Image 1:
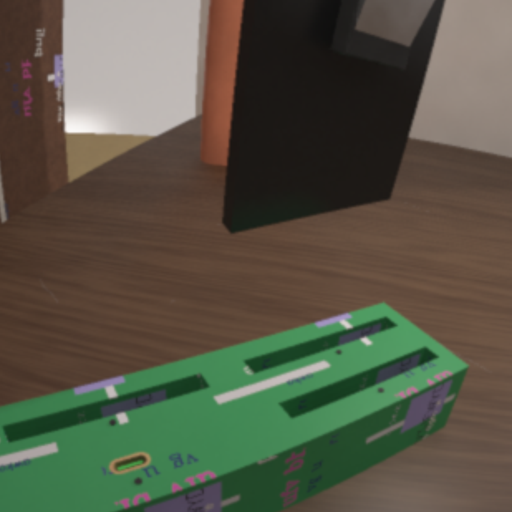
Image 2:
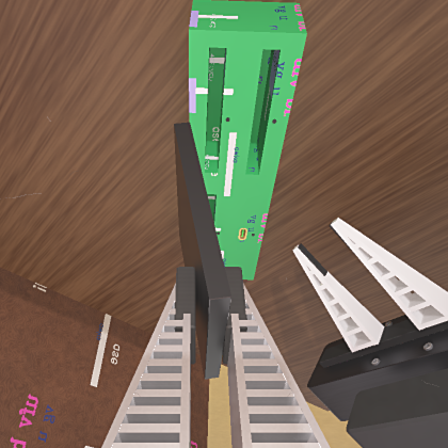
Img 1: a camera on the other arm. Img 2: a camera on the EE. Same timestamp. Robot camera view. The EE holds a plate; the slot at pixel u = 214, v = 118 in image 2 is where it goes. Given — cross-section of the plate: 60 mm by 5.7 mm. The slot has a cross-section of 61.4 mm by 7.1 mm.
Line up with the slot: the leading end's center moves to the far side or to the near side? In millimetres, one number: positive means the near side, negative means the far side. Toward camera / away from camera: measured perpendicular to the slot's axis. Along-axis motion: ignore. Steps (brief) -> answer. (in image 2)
Image 2: leading end at [183, 187], slot at [214, 118]
Image 1: leading end at [314, 210], slot at [327, 342]
Let g be the gap along the axis, d the offset away from image 2's camera, and s the offset to the right in image 2
s ≈ -11.1 mm
In image 2 it looks 26.1 mm out along the axis: 0.52 g + 0.85 d + 0.05 s = 26.1
In image 1 it looks 39.3 mm out along the axis: 0.82 g - 0.37 d - 0.45 s = 39.3
Solving: g = 43.9 mm, d = 4.5 mm
Answer: 4.5
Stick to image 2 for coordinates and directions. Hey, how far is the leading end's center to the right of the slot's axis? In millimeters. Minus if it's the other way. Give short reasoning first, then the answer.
Leading end at [183, 187], slot at [214, 118]
Gap along the axis ≈ 44.0 mm
Pushed straight in, it lands at [190, 125]
Its miss has a component of 23.7 px left
Scale that way ≈ 2.13 px/mm
Offset = 23.7 / 2.13 = 11.1 mm
Answer: -11.1
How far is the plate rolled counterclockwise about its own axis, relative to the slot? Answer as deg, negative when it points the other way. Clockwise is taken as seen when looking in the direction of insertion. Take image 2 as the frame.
1
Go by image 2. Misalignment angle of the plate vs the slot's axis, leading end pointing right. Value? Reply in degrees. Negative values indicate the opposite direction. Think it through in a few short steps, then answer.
Leading end at [183, 187]
50 mm back along its center line: [204, 289]
If it were straight, that would be at [173, 285]
The difference has a component of 30.3 px right
At about 2.93 px/mm, that's 30.3 / 2.93 = 10.3 mm
Its back end leans asin(10.3 / 50) = 12° that way, so its leading end points left
Answer: -12
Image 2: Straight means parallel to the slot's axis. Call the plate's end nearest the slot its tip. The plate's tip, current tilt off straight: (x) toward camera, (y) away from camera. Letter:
x
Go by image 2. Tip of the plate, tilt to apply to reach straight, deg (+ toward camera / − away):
-3°
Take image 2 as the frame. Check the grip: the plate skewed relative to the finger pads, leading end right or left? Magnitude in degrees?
Left, 9 degrees
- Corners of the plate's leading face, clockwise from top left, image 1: [221, 223], [379, 191], [389, 200], [230, 234]
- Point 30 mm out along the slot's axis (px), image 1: [340, 263]
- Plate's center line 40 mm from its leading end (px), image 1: [339, 87]
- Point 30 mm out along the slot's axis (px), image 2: [212, 158]
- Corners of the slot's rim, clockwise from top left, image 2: [209, 47], [226, 48], [218, 173], [204, 172]
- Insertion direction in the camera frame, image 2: [0.05, -0.82, 0.58]
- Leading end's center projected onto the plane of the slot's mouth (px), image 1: [299, 328]
